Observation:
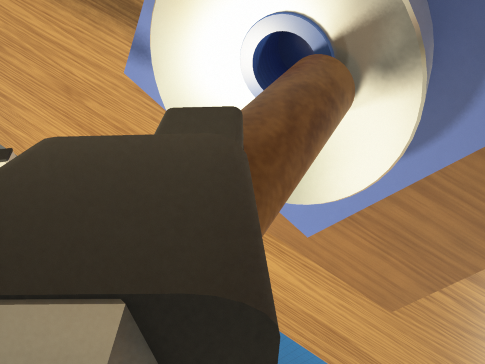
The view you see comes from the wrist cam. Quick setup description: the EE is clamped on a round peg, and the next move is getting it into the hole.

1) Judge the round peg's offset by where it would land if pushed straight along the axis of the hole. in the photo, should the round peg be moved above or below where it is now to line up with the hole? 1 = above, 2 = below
1
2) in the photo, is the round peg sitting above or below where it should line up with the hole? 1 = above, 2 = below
2
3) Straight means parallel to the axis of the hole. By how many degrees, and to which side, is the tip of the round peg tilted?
3° to the right
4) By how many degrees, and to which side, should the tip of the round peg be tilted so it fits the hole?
3° to the left
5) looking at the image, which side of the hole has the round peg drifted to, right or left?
right
